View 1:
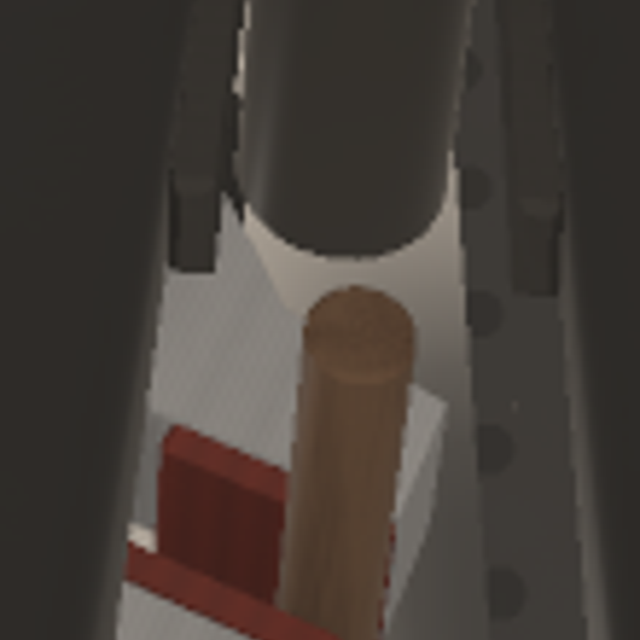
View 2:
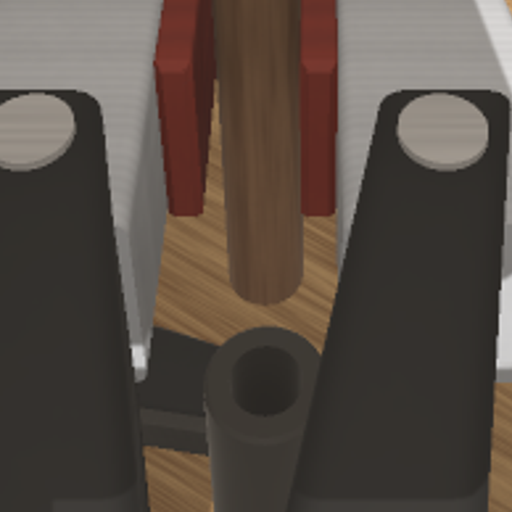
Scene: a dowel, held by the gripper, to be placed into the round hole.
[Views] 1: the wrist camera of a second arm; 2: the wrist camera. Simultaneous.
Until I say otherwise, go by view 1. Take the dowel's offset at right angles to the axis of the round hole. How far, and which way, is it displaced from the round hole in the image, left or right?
2 mm right
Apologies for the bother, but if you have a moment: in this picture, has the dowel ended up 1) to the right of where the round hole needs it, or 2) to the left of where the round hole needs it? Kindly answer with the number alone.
1
